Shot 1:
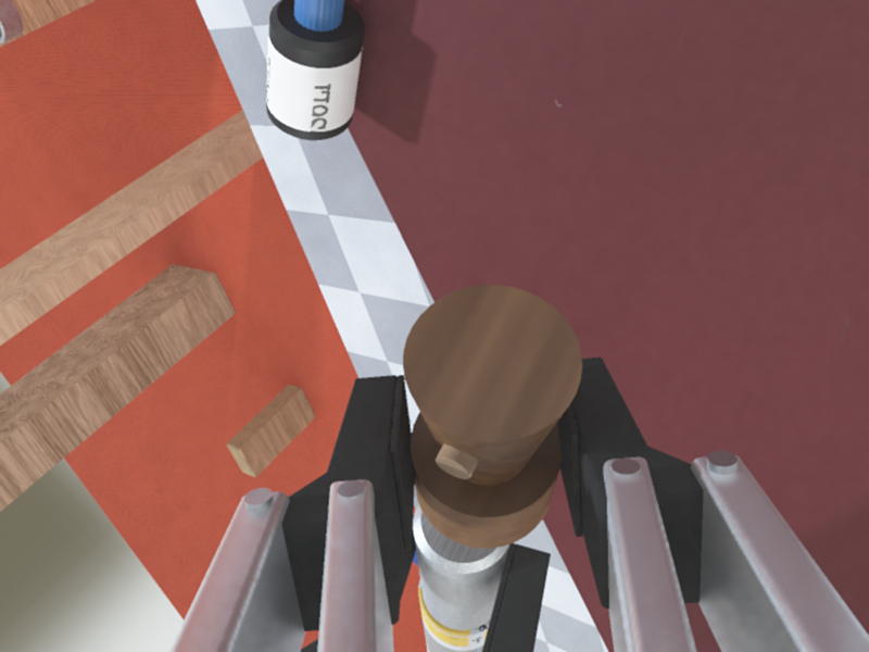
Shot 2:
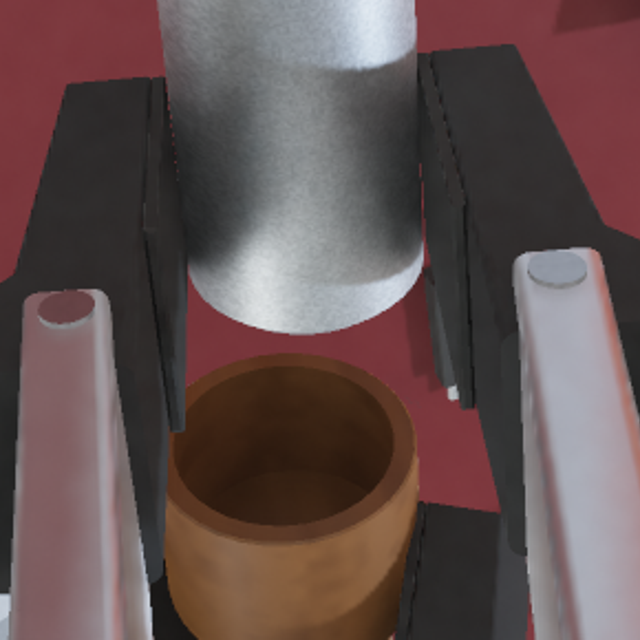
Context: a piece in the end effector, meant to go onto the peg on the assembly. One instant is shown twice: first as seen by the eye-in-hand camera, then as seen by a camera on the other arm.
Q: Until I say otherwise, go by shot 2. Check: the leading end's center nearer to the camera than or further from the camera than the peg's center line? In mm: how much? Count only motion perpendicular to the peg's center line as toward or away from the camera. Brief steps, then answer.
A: Shot 2: leading end at [283, 441], peg at [306, 268]
Shot 1: leading end at [483, 480], peg at [463, 520]
Let g be the gap along the axis, d the offset away from shot 2's camera, and s the offset to the right in shot 2
s ≈ -4.2 mm
In shot 2 it looks 19.8 mm out along the axis: 0.78 g - 0.63 d - 0.01 s = 19.8
In shot 1 it looks 8.9 mm out along the axis: 0.32 g + 0.91 d + 0.25 s = 8.9
Solving: g = 26.6 mm, d = 1.6 mm
Final answer: further, 1.6 mm
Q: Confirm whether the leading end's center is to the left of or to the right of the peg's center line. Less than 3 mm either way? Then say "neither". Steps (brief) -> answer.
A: Leading end at [283, 441], peg at [306, 268]
Gap along the axis ≈ 26.6 mm
Pushed straight on, it lands at [266, 261]
Its miss has a component of 38.5 px to the left
Scale that way ≈ 9.17 px/mm
Offset = 38.5 / 9.17 = 4.2 mm
Final answer: left
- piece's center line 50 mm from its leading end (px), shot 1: [490, 376]
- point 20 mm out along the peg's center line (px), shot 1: [463, 492]
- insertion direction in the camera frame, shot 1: [0.02, 0.52, 0.85]
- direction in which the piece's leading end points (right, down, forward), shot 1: [0.02, 0.52, 0.85]
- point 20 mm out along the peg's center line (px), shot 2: [316, 406]
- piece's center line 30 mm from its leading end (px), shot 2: [298, 619]
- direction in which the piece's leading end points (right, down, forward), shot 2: [-0.10, -0.87, -0.48]
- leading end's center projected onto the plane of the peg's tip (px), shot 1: [481, 519]
